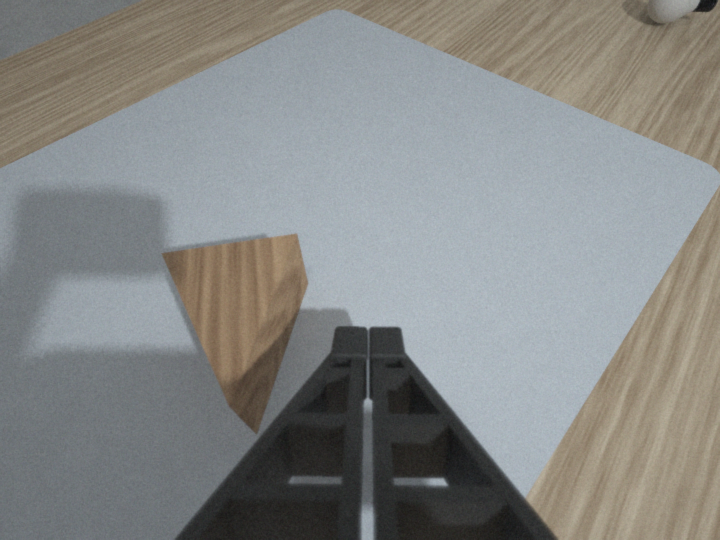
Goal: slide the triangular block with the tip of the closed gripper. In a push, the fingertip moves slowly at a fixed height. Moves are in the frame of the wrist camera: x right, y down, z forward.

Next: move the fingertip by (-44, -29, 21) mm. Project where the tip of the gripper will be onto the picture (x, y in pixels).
(239, 252)

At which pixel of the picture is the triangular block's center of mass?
(242, 313)

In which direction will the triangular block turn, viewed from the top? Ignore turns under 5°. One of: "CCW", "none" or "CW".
CCW

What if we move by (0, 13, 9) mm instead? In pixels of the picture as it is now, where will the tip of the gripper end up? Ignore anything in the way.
(366, 382)

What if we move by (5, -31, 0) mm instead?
(385, 243)
